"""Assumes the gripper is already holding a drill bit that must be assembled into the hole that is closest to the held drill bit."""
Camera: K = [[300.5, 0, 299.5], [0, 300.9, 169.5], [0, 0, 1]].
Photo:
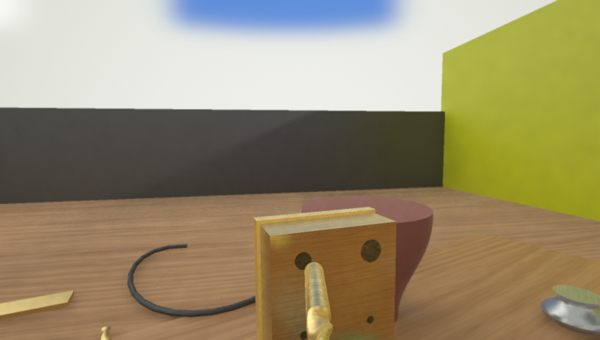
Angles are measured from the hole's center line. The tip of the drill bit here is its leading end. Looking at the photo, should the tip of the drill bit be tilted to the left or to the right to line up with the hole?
To the left.
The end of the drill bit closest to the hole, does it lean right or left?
It leans right.
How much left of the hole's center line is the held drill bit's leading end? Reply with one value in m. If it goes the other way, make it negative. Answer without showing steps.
0.002
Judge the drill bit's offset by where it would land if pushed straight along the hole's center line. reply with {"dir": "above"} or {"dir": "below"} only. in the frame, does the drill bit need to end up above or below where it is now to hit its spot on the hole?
{"dir": "below"}
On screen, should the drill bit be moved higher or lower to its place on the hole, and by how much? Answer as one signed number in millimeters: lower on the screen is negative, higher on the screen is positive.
-2 mm
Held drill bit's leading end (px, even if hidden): [313, 270]
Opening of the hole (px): [303, 261]
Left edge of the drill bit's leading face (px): [306, 270]
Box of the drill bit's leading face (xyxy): [306, 263, 321, 277]
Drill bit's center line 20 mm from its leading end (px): [317, 302]
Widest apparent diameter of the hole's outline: 19 px
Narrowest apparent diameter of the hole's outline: 16 px
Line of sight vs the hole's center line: 29°
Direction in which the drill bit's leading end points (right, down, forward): [0.00, -0.09, 1.00]
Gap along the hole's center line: 0.015 m
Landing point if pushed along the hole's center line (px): [299, 255]
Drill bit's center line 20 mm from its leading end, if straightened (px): [341, 299]
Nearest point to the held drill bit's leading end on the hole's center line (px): [318, 276]
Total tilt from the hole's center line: 20°
